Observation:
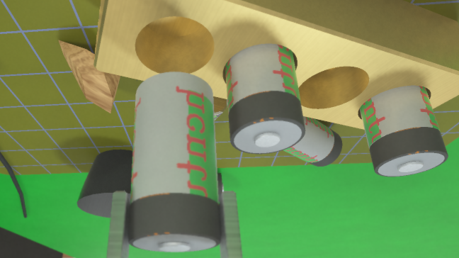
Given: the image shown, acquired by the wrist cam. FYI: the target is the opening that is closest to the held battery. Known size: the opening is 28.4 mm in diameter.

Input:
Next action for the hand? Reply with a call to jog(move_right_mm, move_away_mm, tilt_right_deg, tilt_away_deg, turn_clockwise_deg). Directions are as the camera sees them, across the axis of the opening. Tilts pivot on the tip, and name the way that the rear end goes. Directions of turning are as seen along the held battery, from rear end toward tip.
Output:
jog(0.1, -0.5, 0, 0, 0)
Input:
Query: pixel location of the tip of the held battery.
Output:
[174, 97]
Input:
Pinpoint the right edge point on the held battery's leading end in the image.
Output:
[212, 97]
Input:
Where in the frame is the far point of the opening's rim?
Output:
[174, 75]
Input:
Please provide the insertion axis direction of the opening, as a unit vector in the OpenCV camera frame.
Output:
[0.00, -0.93, 0.37]
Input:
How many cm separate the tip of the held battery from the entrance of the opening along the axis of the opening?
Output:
2.02 cm
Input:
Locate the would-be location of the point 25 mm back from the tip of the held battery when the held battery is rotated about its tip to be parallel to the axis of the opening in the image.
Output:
[174, 164]
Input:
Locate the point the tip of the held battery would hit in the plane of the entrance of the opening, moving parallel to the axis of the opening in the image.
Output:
[174, 50]
